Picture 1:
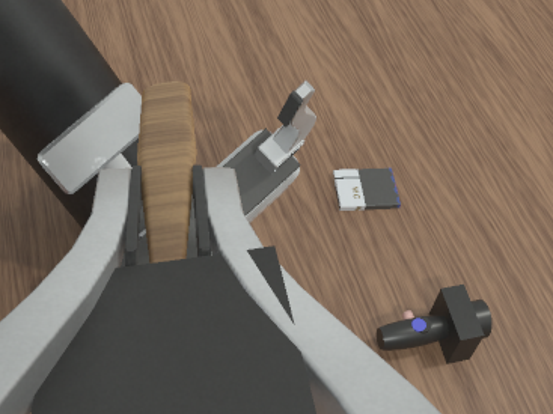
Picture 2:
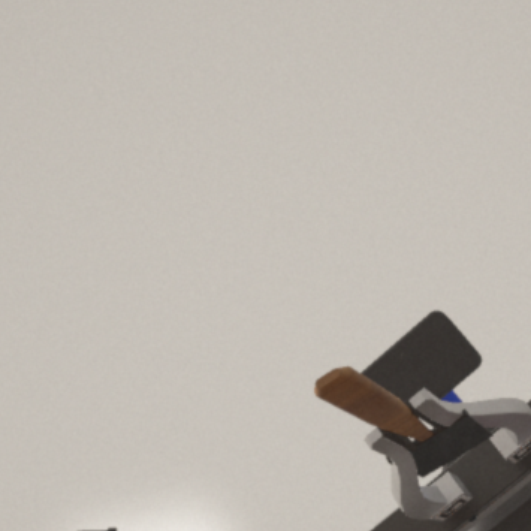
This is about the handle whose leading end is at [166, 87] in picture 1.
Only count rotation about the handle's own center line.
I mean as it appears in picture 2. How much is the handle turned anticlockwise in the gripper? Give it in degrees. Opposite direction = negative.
-8
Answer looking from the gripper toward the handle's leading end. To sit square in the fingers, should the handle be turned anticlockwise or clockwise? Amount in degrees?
Clockwise, 8°
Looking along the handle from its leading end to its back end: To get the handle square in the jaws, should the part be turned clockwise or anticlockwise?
Anticlockwise
